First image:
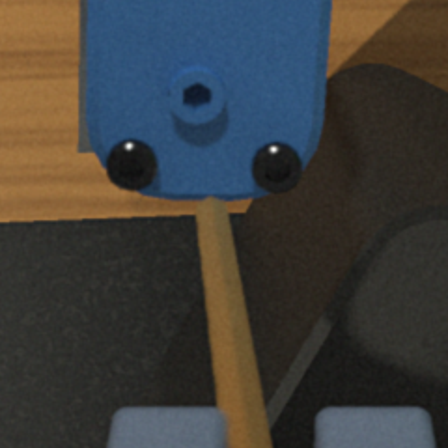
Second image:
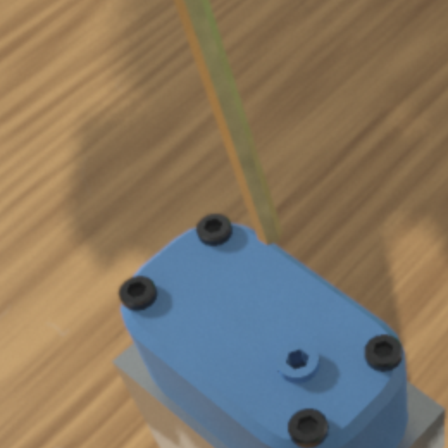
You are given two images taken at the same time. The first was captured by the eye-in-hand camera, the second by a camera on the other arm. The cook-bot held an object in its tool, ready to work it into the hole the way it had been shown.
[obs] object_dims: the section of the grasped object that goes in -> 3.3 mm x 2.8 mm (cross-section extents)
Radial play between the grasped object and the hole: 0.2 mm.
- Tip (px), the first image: (211, 211)
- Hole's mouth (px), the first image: (197, 97)
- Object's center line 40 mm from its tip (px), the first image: (240, 407)
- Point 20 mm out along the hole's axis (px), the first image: (204, 165)
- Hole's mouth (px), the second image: (297, 359)
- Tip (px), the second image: (270, 236)
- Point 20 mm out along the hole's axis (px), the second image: (280, 284)
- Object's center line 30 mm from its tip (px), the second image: (204, 40)
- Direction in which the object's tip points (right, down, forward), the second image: [0.10, 0.58, 0.81]
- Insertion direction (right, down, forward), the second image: [0.01, 0.52, 0.85]
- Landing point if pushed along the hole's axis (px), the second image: (298, 359)
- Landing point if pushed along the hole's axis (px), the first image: (198, 98)
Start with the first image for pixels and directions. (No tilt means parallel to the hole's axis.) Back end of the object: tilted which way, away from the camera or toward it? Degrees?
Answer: Toward the camera, 6°
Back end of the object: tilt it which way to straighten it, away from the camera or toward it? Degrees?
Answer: Away from the camera, 6°
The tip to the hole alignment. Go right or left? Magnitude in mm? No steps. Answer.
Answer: 0 mm
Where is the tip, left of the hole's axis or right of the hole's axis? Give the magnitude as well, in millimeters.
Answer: 0 mm
